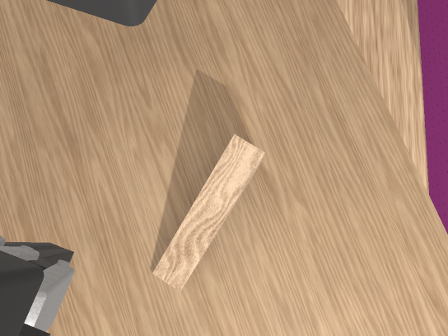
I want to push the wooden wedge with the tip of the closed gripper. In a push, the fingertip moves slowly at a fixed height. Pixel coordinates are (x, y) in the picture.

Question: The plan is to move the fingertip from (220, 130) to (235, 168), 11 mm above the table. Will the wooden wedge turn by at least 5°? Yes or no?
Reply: Yes
